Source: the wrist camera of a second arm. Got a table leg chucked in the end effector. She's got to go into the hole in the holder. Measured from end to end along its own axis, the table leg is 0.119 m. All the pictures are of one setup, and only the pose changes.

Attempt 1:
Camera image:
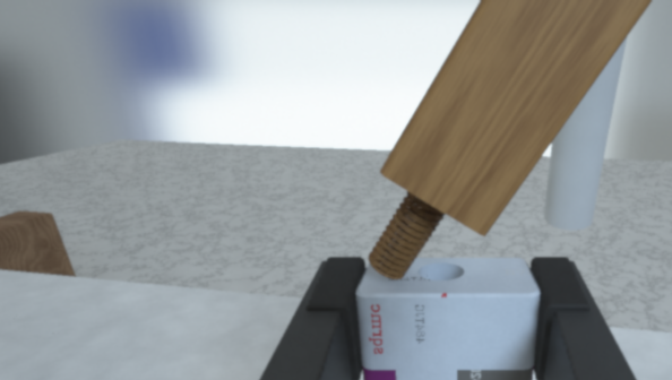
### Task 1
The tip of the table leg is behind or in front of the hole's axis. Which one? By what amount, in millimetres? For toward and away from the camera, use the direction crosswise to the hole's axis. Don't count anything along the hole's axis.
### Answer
4 mm in front
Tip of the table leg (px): (385, 266)

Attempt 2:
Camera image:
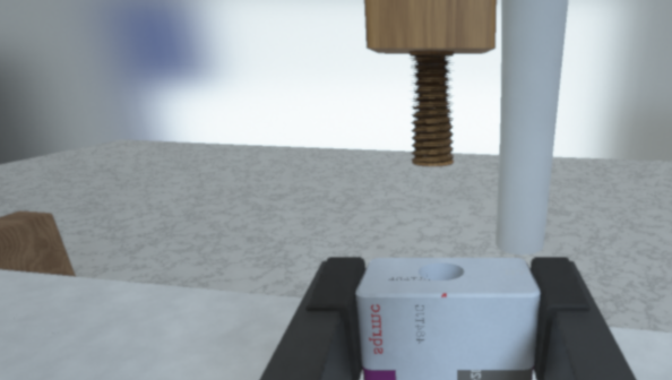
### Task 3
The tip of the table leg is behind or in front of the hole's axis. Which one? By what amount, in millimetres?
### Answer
0 mm
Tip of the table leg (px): (432, 163)

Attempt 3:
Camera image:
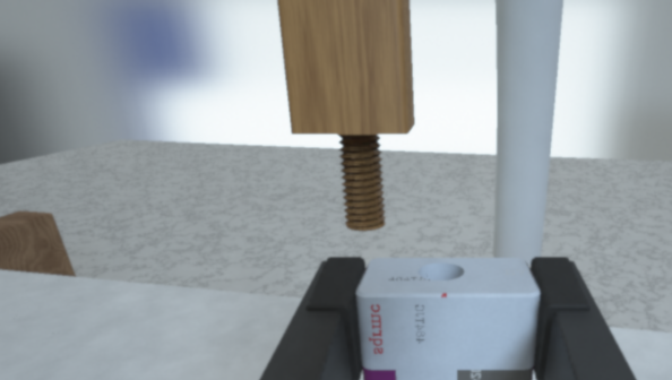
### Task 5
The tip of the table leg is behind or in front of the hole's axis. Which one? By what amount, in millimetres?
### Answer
6 mm behind
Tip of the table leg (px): (365, 225)

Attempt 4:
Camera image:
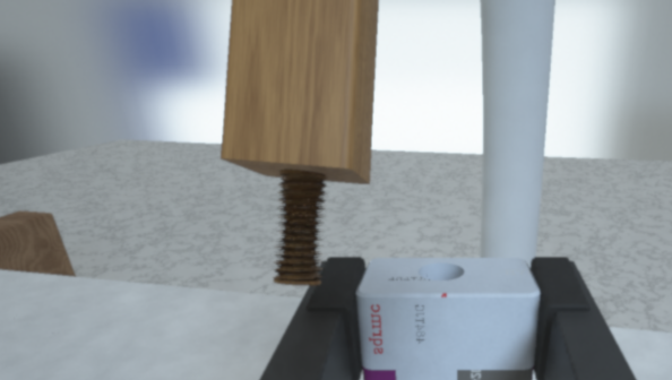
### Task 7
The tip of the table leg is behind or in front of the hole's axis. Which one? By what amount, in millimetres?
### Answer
12 mm in front
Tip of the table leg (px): (297, 283)

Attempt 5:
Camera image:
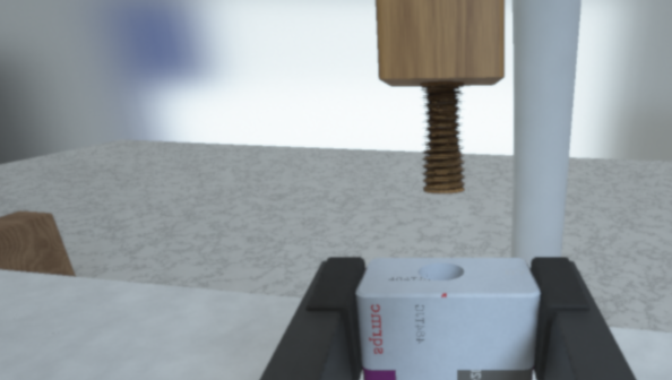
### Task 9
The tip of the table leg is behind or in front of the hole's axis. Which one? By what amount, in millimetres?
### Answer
1 mm in front
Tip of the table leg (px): (443, 191)

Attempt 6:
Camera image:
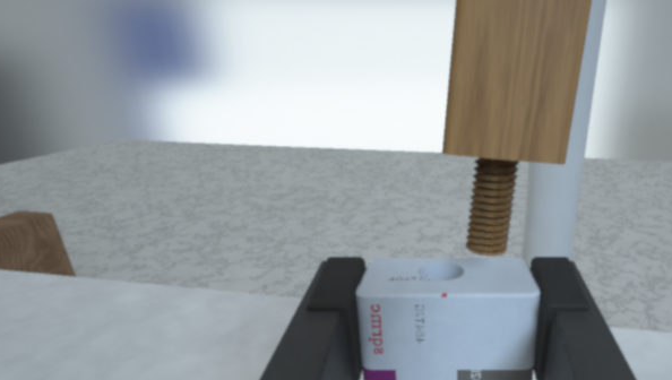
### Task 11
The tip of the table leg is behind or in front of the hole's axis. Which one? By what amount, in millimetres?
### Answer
3 mm in front
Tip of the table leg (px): (485, 248)

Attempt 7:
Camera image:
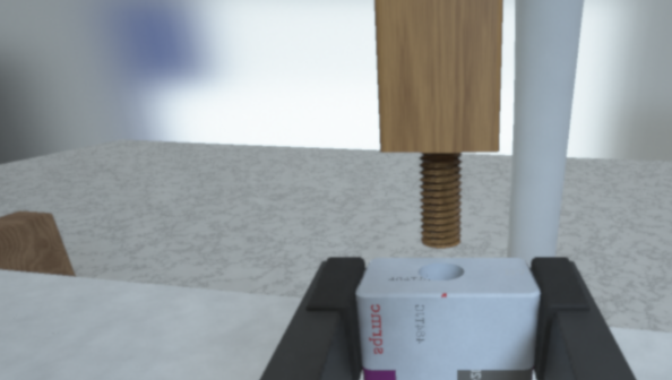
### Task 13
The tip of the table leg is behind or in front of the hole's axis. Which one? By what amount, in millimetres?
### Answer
0 mm
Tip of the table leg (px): (441, 242)
